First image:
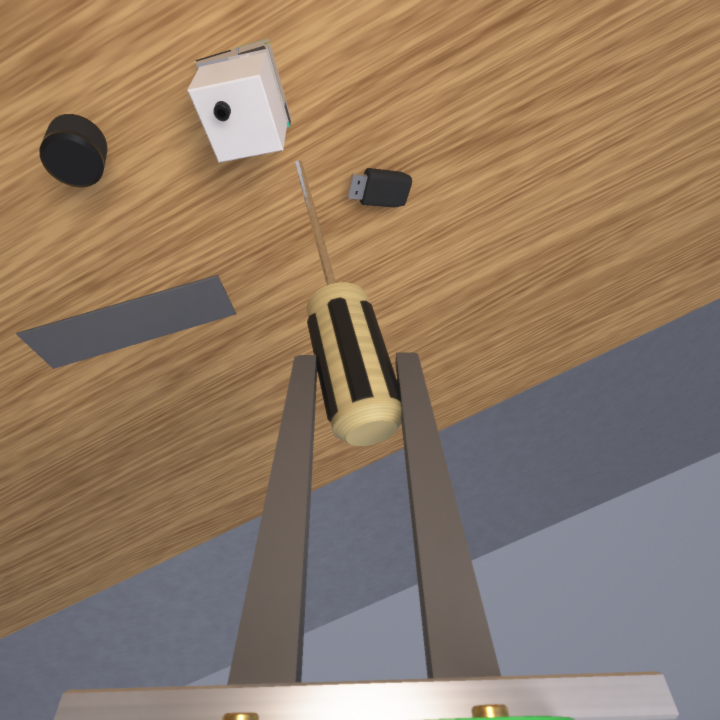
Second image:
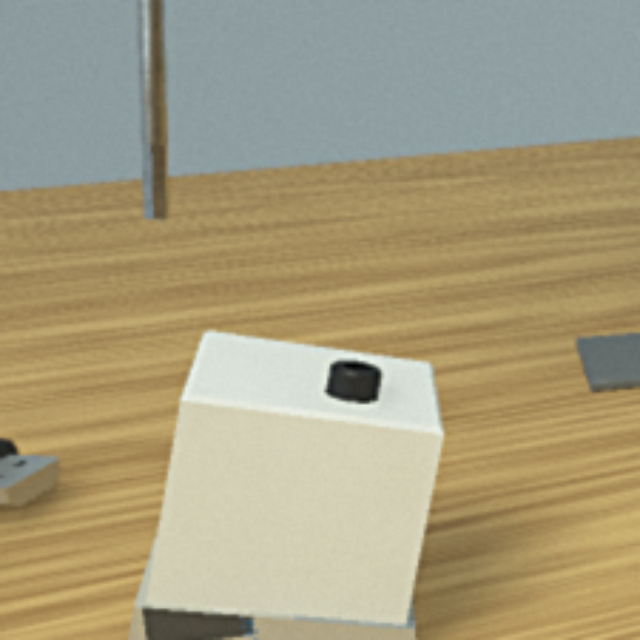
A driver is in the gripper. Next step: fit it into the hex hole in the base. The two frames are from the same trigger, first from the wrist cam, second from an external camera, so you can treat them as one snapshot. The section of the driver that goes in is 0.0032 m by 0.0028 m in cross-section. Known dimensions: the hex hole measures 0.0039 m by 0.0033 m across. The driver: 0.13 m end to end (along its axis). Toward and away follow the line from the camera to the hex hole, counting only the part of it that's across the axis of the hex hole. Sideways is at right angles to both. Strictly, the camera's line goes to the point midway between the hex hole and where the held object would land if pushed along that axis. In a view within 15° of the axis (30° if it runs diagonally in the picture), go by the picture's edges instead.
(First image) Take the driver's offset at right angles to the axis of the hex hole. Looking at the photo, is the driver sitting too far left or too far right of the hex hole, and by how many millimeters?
Too far right, 34.4 mm
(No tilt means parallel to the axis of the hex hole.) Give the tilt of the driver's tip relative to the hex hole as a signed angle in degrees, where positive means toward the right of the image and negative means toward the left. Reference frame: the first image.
-11.5°
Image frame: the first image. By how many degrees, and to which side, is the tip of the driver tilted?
11.5° to the left
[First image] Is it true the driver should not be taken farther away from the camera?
Yes
